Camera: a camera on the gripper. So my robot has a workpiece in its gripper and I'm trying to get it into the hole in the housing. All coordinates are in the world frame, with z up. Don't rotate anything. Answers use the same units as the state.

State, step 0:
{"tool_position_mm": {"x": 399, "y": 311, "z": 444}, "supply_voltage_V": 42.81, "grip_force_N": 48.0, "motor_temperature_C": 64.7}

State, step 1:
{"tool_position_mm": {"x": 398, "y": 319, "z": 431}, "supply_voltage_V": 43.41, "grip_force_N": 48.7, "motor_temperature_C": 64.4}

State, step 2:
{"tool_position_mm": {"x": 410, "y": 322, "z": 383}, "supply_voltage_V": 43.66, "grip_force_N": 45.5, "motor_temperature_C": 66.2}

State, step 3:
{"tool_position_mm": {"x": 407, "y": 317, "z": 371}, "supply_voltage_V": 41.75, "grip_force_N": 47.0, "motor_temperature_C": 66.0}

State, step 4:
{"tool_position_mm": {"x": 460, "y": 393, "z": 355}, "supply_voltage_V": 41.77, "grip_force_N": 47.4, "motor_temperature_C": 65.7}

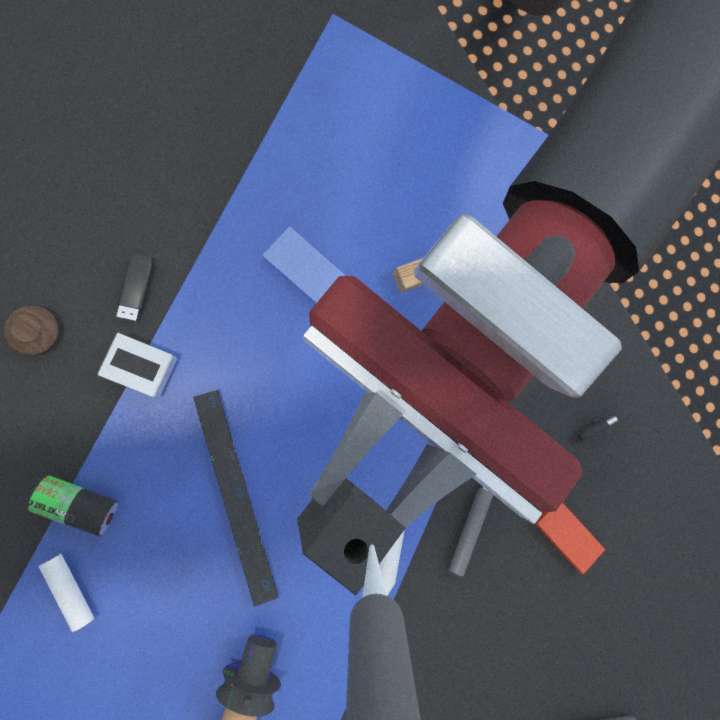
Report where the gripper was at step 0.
{"x": 399, "y": 311, "z": 444}

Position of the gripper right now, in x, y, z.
{"x": 460, "y": 393, "z": 355}
